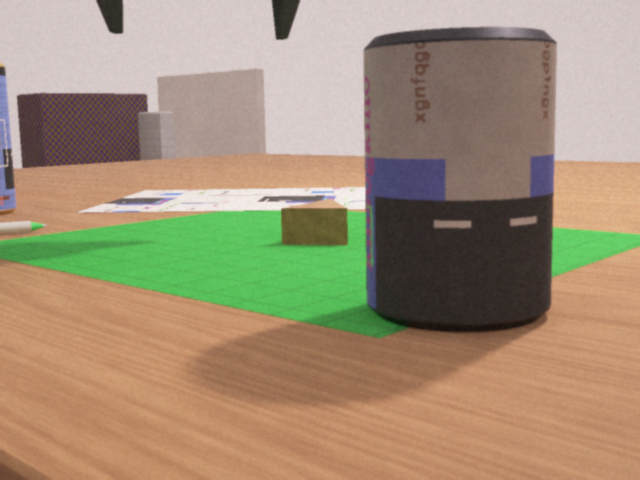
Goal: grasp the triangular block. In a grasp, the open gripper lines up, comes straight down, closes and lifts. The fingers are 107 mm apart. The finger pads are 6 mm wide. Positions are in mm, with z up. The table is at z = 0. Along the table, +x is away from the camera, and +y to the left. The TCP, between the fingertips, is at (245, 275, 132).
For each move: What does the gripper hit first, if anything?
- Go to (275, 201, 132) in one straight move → Nothing
